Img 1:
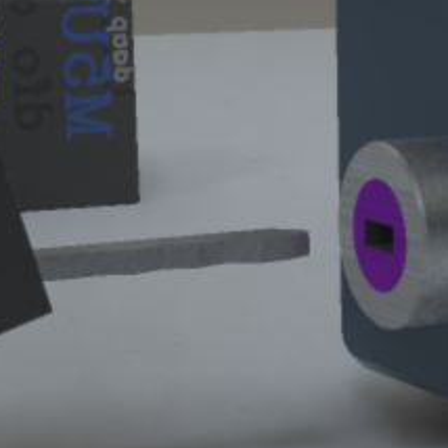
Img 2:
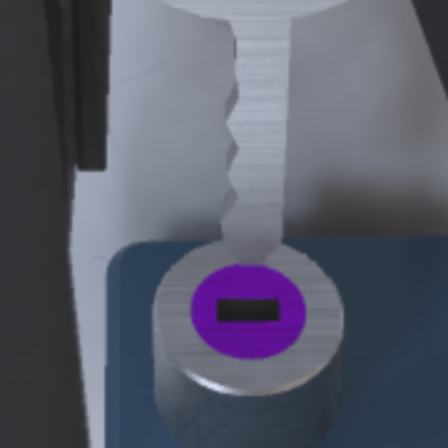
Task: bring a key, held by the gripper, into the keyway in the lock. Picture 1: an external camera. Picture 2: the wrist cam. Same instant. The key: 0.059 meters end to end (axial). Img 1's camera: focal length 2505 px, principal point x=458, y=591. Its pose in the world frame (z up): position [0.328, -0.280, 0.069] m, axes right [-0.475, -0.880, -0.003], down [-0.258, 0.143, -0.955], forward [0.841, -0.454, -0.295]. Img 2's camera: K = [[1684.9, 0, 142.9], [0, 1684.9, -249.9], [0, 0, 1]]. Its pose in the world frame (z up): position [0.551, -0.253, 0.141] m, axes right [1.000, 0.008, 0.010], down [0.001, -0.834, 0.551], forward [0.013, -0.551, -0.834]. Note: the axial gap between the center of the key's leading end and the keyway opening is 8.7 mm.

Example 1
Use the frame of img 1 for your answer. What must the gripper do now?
It's lined up and straight, so slide it straight in.
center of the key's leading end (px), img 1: x=305, y=242
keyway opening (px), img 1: x=379, y=236
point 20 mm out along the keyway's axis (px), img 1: x=206, y=251
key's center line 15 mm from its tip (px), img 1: x=172, y=254
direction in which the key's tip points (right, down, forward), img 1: [0.87, -0.15, 0.47]
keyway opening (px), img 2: x=248, y=310
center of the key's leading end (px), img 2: x=249, y=255
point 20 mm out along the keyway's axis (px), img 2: x=251, y=177
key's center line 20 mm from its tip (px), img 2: x=253, y=113
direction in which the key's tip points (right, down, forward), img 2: [0.02, 0.83, 0.55]
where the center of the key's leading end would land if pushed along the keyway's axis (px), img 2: x=248, y=311
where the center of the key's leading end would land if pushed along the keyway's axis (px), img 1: x=379, y=235
